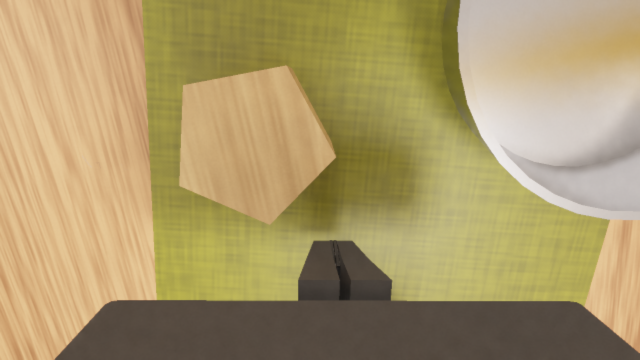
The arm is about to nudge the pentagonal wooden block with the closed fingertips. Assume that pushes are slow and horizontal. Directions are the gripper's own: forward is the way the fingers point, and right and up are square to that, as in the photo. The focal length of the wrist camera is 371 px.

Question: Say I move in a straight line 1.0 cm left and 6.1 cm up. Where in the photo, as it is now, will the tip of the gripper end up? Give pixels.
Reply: (310, 114)

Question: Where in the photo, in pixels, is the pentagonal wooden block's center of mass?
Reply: (258, 138)

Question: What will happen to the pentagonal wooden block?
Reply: It slides, and turns counterclockwise by about 40° (seen from above).

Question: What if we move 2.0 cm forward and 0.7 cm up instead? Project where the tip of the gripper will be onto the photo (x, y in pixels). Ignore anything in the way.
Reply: (330, 221)
